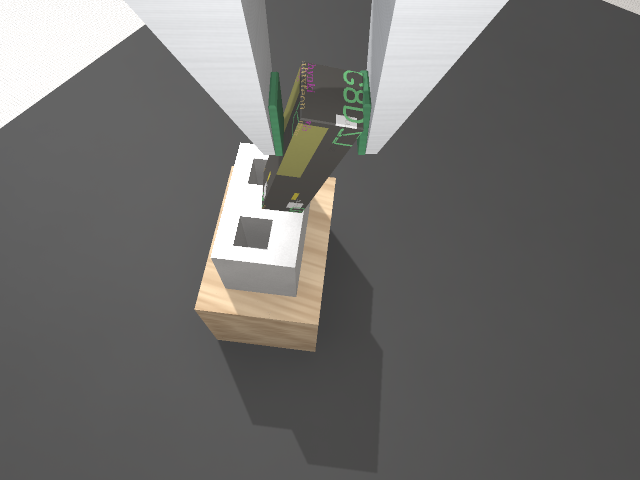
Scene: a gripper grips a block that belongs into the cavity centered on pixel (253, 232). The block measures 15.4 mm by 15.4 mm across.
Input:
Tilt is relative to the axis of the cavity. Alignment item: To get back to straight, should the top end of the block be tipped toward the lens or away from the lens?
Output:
The top end should be tipped 15° away from the lens.

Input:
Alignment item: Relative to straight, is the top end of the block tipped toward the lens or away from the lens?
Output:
The top end is tipped 15° toward the lens.

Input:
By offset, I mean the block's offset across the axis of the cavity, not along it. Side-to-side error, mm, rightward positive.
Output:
15 mm

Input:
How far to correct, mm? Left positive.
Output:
15 mm

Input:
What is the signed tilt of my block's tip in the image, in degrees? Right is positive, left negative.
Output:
-11°

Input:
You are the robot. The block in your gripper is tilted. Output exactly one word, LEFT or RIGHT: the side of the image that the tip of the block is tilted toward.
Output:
LEFT

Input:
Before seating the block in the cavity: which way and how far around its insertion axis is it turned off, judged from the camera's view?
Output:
counterclockwise 7°

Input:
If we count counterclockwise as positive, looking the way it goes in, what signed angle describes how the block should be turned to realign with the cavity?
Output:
-7°

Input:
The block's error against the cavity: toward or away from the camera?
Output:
Toward

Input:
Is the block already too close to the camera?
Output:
Yes
